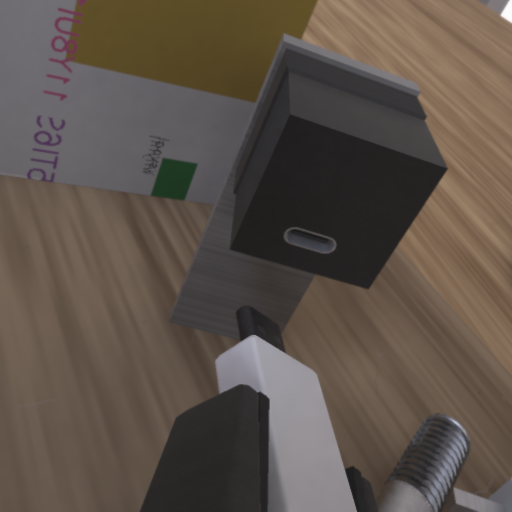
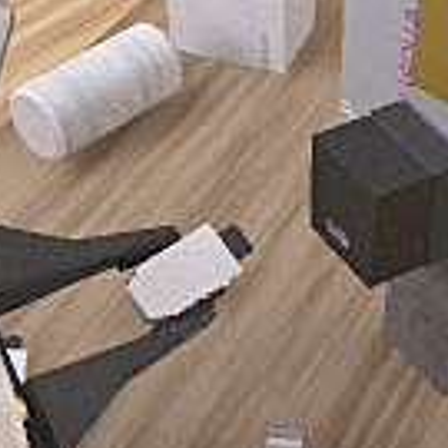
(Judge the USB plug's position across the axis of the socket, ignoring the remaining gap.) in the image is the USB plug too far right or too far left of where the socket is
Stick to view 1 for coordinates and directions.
too far left
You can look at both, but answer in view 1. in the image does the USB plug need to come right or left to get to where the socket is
right
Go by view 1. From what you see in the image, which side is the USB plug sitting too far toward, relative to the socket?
The left
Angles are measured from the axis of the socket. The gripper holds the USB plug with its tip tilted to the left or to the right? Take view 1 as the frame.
The tip is tilted to the left.
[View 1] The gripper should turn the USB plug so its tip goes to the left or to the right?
So the tip goes to the right.
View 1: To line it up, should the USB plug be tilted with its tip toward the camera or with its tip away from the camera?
Tilt it 5° with its tip away from the camera.
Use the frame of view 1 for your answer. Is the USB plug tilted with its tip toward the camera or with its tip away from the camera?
It's tilted 5° with its tip toward the camera.
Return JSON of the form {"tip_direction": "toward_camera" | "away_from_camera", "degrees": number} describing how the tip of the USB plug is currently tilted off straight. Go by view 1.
{"tip_direction": "toward_camera", "degrees": 5}
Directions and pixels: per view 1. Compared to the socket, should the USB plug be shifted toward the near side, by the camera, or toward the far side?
Toward the far side, 4.4 mm.
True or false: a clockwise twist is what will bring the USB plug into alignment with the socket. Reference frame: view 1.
False
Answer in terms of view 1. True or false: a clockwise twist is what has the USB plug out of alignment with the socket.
True
